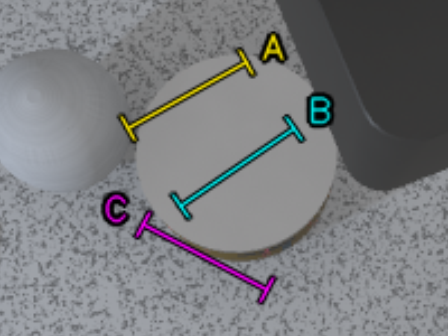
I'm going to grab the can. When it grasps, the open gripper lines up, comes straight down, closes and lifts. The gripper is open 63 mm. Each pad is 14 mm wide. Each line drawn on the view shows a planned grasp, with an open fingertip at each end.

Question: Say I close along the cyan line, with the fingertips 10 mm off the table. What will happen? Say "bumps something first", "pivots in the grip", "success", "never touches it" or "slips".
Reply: bumps something first
